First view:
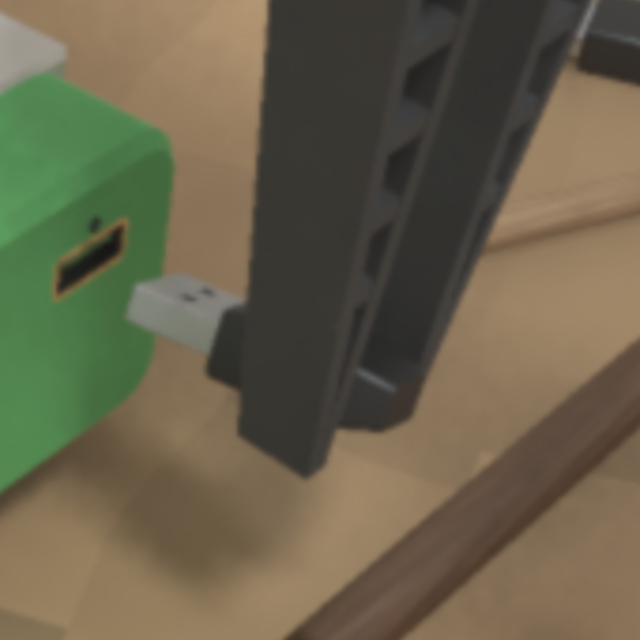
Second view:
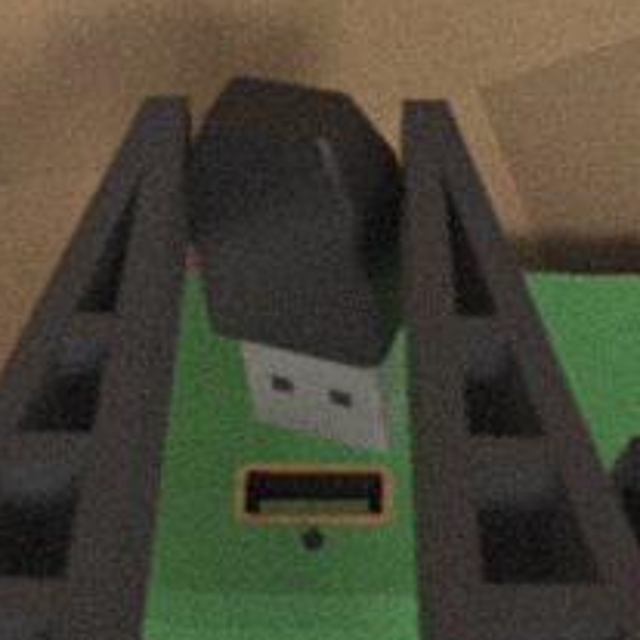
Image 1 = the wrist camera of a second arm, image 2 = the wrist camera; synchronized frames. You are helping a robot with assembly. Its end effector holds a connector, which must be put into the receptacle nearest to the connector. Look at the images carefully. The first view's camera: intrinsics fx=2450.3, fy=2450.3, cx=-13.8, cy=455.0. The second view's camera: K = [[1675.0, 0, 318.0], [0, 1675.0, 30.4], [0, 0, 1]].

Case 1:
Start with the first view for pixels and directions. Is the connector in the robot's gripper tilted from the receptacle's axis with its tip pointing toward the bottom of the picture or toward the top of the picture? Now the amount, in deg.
5° down
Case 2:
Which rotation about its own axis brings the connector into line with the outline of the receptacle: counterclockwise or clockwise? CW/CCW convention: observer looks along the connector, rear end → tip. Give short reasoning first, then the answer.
Across its tip, its midline runs from (146, 312) to (157, 277)
Matched to the receptacle, that would run from (150, 310) to (153, 280)
So it's rolled about 23° clockwise
Answer: Counterclockwise
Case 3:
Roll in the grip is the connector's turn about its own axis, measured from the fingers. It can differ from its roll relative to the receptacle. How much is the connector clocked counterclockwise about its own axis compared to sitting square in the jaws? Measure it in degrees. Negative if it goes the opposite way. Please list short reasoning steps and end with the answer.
Across its tip, its midline runs from (146, 312) to (157, 277)
Square in the fingers, that would run from (150, 310) to (153, 280)
So it's rolled about 23° clockwise
Answer: -23
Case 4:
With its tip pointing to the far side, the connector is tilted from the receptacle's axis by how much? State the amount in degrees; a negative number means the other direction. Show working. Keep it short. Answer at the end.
If it were straight, the connector would be seen about 63° from end-on
It's seen about 67° from end-on
Its rear end leans 67 - 63 = 4° to the far side, so its tip points to the near side
Answer: -4
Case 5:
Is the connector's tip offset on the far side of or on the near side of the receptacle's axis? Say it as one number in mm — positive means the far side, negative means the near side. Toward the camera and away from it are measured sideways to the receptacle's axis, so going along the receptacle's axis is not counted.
-1.6
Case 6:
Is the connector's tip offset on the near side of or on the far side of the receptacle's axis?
Near side
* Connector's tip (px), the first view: (151, 295)
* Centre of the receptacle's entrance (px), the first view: (90, 259)
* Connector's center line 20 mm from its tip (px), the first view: (299, 358)
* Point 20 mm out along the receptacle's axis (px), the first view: (220, 331)
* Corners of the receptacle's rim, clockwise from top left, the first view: (58, 264), (123, 222), (120, 254), (55, 297)
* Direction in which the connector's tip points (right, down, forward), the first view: [-0.82, -0.39, 0.41]
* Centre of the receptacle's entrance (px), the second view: (314, 493)
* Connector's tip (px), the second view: (329, 418)
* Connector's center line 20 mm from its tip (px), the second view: (300, 243)
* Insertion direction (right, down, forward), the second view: [0.00, 0.82, 0.57]
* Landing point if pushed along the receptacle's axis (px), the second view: (329, 501)
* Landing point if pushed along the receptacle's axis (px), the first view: (83, 257)
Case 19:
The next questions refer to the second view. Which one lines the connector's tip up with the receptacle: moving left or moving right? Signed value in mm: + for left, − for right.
1.3
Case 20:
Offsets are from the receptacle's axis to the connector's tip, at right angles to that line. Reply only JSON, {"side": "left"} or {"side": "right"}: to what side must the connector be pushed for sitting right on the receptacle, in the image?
{"side": "left"}
